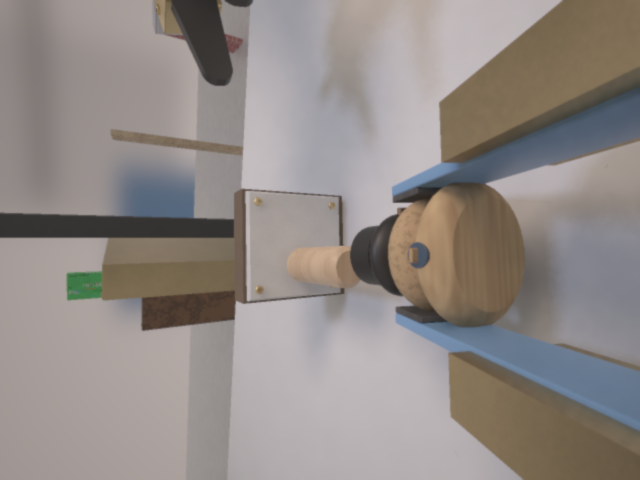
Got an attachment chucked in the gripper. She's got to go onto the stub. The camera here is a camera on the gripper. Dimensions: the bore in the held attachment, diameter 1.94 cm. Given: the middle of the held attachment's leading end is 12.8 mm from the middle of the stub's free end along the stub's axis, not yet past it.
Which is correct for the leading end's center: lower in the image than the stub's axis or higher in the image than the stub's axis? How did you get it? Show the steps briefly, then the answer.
Leading end at (373, 255), stub at (350, 267)
Gap along the axis ≈ 12.8 mm
Pushed straight on, it lands at (354, 255)
Its miss has a component of 12.2 px up in the image
Scale that way ≈ 2.32 px/mm
Offset = 12.2 / 2.32 = 5.3 mm
Final answer: higher
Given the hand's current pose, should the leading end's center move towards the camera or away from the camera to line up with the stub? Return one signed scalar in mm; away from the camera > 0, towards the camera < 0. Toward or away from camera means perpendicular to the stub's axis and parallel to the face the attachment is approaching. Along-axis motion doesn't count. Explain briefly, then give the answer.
Leading end at (373, 255), stub at (350, 267)
Gap along the axis ≈ 12.8 mm
Pushed straight on, it lands at (354, 255)
Its miss has a component of 4.3 px away from the camera
Scale that way ≈ 1.9 px/mm
Offset = 4.3 / 1.9 = 2.3 mm
Final answer: -2.3
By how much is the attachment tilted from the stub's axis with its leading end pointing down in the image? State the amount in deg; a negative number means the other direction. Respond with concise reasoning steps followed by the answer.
Leading end at (373, 255)
50 mm back along its center line: (488, 253)
If it were straight, that would be at (487, 255)
The difference has a component of 2.8 px up in the image
At about 3.62 px/mm, that's 2.8 / 3.62 = 0.8 mm
Its rear end leans asin(0.8 / 50) = 1° that way, so its leading end points down in the image
Final answer: 1
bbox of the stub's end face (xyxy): [336, 250, 363, 284]
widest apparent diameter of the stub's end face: 34 px
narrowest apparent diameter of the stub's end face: 27 px
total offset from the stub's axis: 5.7 mm
